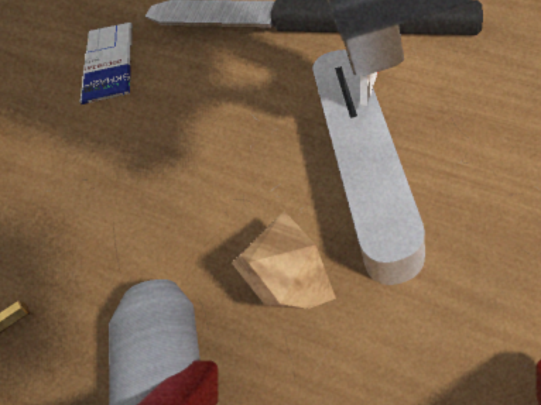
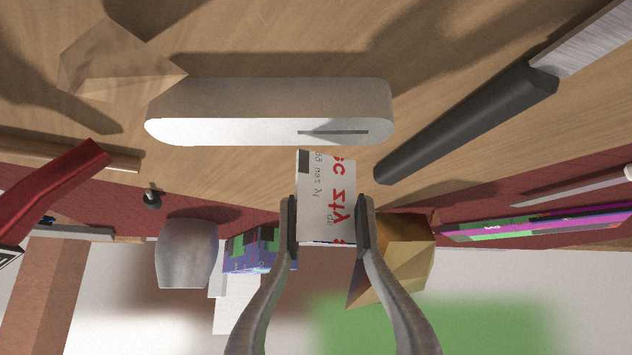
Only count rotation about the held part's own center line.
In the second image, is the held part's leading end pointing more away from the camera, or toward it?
Away

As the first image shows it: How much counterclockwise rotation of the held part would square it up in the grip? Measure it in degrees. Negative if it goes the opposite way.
+28
